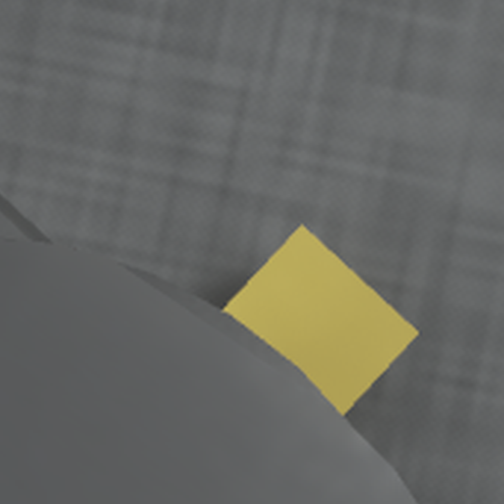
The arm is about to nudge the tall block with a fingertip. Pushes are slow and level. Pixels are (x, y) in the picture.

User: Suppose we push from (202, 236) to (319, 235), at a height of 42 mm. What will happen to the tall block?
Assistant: It slides, and turns clockwise by about 30° (seen from above).

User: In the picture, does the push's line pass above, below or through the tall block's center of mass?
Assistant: Above it
